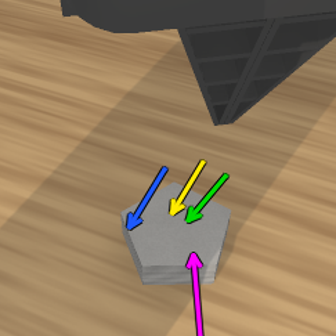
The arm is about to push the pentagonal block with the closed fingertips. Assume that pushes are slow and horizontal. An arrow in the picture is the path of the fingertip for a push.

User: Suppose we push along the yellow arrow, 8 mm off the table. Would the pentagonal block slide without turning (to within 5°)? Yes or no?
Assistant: No
